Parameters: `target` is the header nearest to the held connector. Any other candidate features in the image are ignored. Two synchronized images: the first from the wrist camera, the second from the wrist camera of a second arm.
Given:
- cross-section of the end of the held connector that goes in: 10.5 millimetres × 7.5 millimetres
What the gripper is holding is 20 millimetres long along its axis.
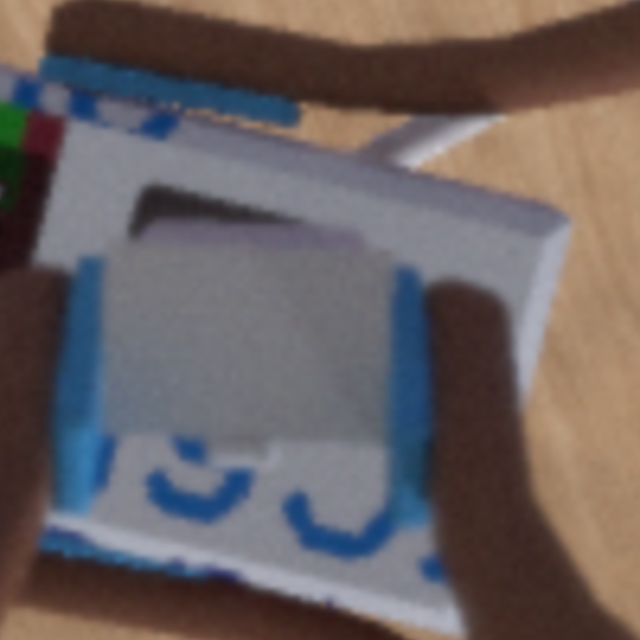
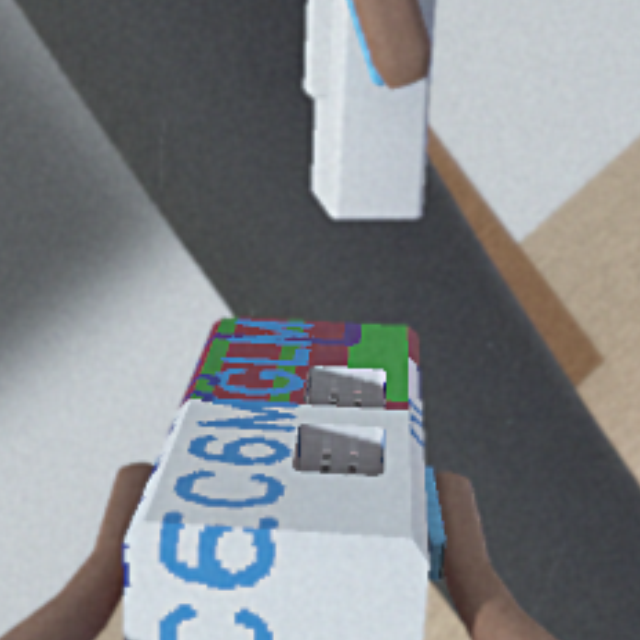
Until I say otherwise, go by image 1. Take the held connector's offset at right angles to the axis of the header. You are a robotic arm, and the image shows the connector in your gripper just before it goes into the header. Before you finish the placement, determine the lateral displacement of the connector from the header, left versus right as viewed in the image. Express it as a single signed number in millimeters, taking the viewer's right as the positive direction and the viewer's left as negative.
+1.9 mm
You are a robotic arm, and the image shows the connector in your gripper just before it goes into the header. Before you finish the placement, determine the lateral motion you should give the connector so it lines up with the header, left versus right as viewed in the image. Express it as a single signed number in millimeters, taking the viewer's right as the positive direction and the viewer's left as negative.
-1.9 mm
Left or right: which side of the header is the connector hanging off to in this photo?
right
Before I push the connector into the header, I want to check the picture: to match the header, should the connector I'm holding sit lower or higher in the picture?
lower
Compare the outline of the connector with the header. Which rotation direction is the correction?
Clockwise
